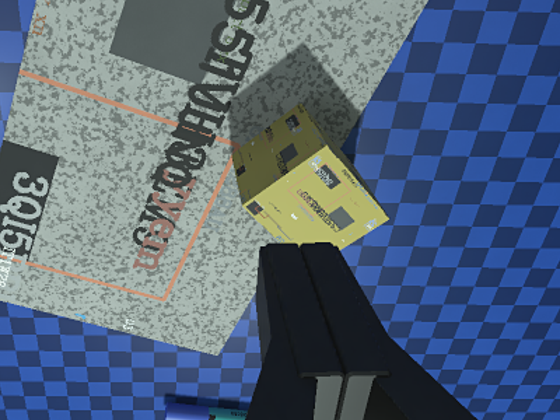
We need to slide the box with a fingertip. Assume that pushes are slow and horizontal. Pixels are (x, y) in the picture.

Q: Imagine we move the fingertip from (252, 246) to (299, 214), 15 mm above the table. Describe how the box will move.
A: It slides, and turns counterclockwise by about 25° (seen from above).

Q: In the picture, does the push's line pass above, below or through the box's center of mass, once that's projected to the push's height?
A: Below it

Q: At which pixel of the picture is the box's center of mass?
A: (304, 184)

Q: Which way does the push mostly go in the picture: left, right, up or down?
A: right
